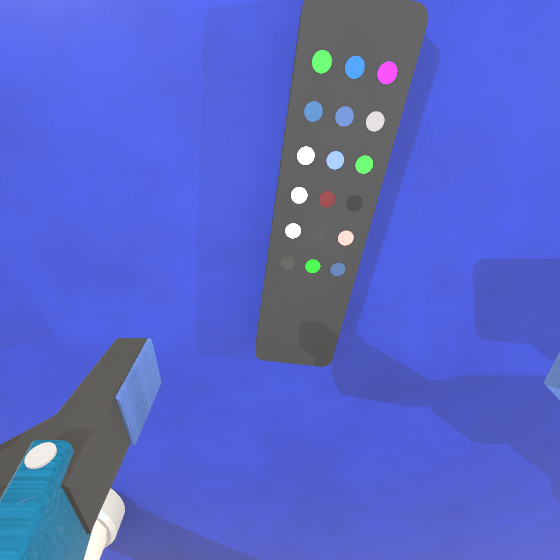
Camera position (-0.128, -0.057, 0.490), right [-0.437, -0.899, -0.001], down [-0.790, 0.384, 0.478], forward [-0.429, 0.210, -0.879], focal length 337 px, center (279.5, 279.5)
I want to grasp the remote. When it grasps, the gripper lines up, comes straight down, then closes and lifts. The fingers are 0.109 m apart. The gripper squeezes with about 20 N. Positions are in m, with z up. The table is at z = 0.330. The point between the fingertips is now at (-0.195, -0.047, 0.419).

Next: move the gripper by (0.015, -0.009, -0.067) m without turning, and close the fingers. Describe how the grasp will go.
The fingers miss it, and close on air.

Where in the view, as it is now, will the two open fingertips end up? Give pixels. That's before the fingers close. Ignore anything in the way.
(204, 221) and (460, 221)

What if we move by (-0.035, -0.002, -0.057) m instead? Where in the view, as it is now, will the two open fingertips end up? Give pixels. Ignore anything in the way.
(244, 326) and (478, 326)
